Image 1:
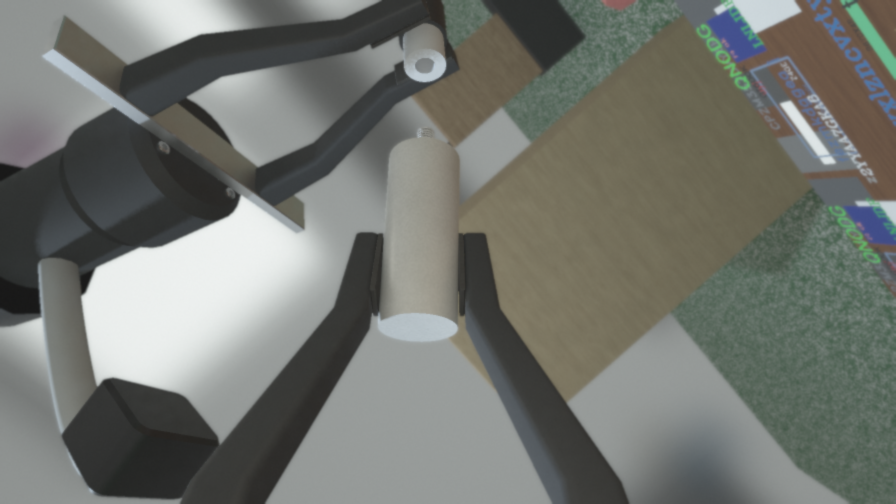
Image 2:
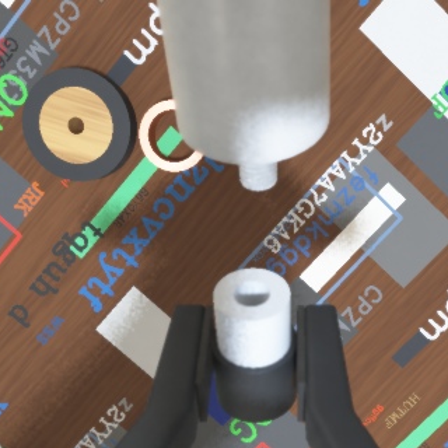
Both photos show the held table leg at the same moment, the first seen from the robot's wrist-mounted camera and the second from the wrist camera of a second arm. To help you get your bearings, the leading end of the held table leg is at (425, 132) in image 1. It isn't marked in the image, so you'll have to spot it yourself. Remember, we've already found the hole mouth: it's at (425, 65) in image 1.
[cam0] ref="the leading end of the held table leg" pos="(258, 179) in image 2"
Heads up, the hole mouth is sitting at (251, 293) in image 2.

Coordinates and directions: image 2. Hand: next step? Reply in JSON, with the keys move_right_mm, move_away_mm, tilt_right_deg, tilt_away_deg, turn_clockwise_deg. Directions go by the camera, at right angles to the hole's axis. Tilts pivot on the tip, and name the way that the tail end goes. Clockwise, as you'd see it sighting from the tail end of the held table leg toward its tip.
{"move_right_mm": -2.1, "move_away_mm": 2.6, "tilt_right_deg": 2, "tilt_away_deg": 4, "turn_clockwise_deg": 0}
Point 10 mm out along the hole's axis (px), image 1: (426, 86)
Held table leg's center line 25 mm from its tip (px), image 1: (423, 195)
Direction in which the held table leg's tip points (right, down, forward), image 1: [0.01, -0.88, 0.48]
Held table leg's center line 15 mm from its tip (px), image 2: (252, 96)
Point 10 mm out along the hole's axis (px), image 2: (249, 253)
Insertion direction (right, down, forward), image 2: [0.00, 0.67, 0.74]
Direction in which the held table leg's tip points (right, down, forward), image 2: [0.03, 0.61, 0.79]
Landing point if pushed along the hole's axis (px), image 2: (263, 302)
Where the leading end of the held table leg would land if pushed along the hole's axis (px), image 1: (421, 72)
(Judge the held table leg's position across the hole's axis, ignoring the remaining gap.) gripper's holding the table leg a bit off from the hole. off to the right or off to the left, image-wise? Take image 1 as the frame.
to the left
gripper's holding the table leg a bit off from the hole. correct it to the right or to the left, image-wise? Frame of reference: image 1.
to the right
